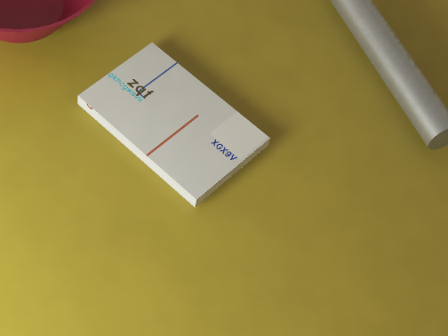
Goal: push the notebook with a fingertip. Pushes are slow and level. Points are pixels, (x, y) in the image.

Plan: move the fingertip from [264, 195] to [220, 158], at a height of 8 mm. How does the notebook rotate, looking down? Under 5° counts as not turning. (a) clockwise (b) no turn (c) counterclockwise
b
